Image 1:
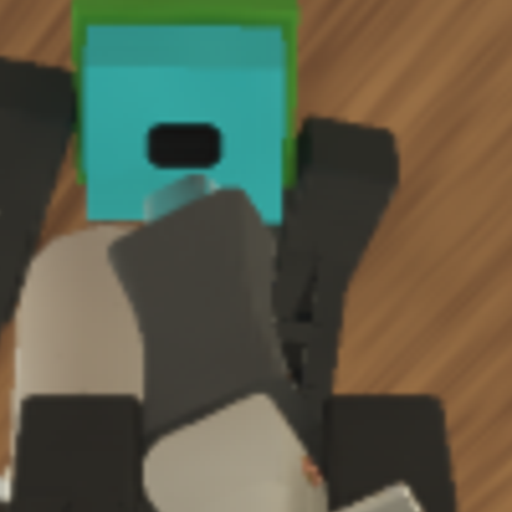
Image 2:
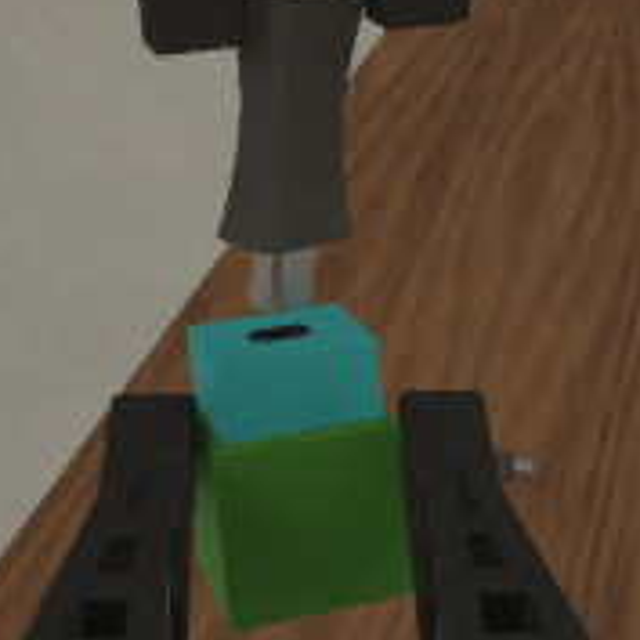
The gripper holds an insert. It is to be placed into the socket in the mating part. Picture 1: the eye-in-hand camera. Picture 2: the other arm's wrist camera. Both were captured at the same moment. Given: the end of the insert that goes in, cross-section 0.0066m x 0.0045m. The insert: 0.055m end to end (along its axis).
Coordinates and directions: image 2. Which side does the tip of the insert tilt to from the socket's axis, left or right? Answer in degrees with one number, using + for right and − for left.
-8
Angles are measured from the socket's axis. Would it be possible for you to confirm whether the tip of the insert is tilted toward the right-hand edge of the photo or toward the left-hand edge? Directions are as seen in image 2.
It is tilted toward the left-hand edge.
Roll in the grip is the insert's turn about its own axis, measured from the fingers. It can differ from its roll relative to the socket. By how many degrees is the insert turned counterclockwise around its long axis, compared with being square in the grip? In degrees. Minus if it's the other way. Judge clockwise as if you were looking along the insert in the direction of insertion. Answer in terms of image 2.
+27
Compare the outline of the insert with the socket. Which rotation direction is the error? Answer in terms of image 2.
Counterclockwise
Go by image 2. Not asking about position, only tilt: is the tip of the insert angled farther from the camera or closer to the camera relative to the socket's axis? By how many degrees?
farther, 3°
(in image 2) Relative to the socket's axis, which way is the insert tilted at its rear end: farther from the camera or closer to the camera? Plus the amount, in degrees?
closer, 3°
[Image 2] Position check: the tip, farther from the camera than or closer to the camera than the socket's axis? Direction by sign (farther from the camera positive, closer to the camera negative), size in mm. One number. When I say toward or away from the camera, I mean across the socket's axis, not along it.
-3.2
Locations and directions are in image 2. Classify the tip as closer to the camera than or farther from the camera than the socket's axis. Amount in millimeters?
closer, 3.2 mm
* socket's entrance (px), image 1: [184, 145]
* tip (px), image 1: [182, 200]
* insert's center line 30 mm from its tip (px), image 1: [224, 417]
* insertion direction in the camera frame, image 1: [-0.04, -0.49, 0.87]
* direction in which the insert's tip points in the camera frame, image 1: [-0.16, -0.55, 0.82]
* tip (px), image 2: [282, 304]
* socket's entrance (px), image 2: [279, 333]
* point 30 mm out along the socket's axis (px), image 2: [254, 57]
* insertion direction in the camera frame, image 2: [0.08, 0.96, 0.26]
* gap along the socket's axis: 4.1 mm
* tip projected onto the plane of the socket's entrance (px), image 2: [285, 341]
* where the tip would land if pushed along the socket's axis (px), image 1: [182, 177]
